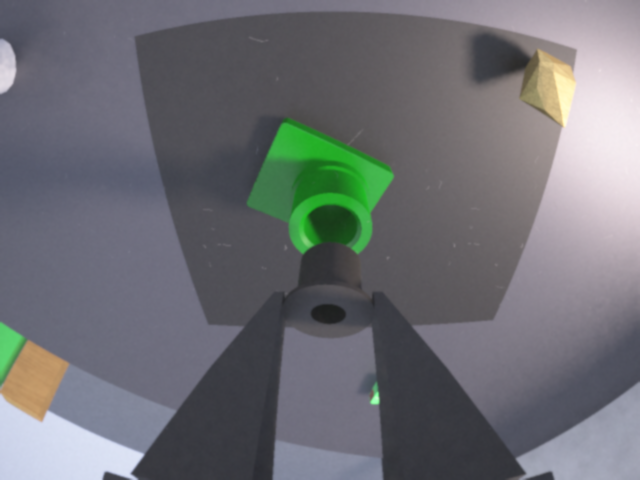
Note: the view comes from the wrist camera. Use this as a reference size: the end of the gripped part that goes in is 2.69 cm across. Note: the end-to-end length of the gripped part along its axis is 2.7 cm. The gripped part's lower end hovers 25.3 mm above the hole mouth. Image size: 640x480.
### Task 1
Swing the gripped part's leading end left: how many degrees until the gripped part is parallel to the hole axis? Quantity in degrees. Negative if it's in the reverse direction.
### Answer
2
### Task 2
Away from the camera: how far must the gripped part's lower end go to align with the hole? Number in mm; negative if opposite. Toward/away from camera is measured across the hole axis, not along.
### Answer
-1.2
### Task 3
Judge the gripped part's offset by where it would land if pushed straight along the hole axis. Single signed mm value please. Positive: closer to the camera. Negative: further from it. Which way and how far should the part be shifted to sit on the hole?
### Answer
1.2
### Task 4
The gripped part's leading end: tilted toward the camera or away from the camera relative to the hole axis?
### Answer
Toward
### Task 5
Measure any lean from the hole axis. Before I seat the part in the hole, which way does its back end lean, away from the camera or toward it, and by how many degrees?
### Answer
Away from the camera, by 6 degrees.
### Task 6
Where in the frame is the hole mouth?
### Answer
(330, 230)
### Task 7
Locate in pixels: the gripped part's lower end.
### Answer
(330, 264)
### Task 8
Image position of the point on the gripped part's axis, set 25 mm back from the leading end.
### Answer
(328, 309)
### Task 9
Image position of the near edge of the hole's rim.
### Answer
(330, 206)
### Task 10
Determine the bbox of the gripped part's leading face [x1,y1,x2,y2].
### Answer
[300, 242, 360, 283]
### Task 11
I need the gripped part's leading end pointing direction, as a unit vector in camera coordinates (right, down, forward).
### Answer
[0.04, -0.67, 0.74]
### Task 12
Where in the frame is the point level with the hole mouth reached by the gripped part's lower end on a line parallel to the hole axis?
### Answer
(330, 232)
